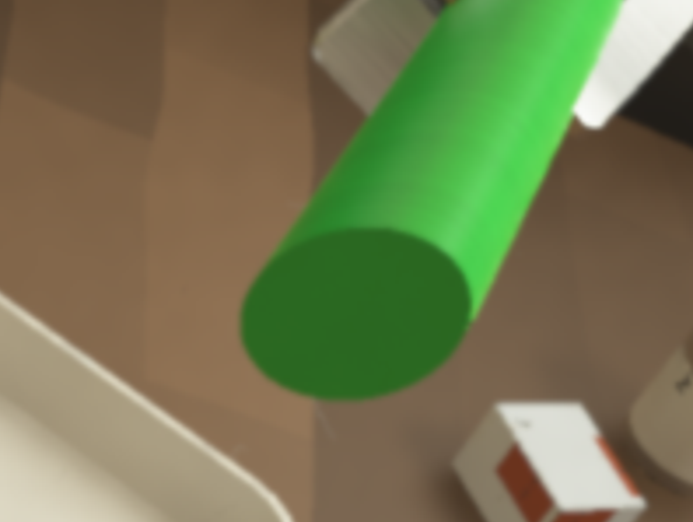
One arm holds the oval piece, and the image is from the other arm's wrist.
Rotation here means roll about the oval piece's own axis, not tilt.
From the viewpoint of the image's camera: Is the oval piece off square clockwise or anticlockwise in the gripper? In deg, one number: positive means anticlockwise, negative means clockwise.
-17

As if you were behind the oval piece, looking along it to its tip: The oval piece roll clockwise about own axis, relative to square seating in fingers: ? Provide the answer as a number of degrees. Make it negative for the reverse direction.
-17

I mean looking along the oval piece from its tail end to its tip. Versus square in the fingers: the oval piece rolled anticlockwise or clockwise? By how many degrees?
Anticlockwise, 17°
